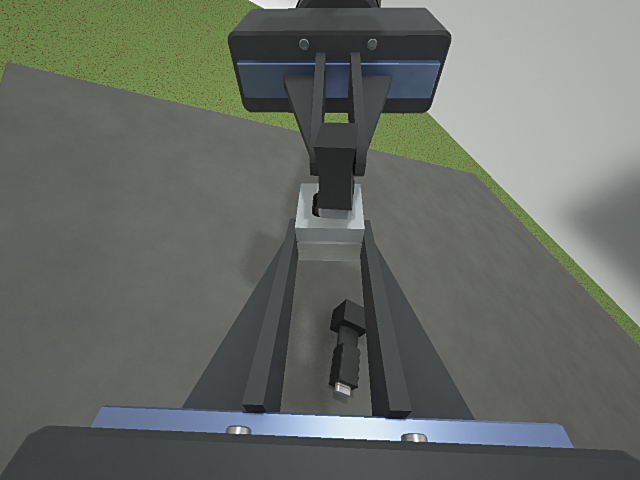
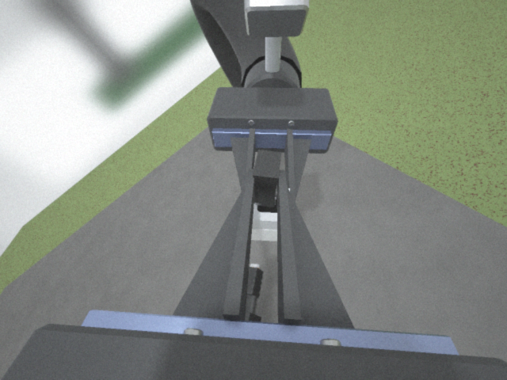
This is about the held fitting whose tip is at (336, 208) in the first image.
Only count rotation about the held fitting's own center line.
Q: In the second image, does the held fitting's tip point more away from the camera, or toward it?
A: away
